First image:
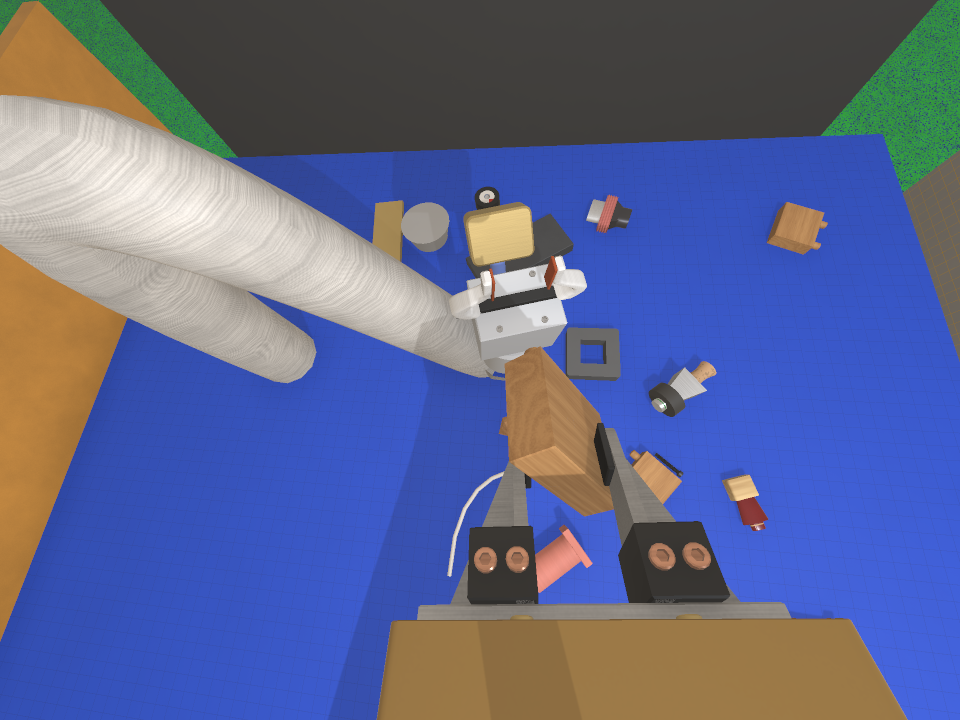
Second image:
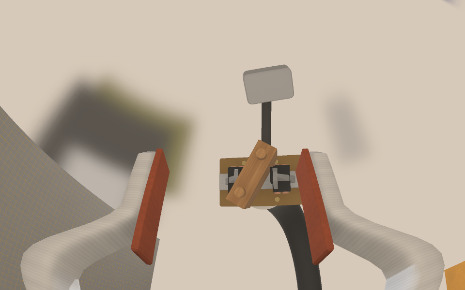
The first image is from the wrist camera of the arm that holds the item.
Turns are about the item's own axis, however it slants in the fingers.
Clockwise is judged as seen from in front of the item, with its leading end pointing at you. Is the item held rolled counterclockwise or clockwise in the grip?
Clockwise
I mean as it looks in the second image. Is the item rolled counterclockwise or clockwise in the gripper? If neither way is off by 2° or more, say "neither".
Clockwise
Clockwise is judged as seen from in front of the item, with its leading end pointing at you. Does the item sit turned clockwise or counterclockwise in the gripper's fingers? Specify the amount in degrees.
31° clockwise
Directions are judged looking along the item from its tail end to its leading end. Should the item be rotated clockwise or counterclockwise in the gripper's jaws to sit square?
Clockwise
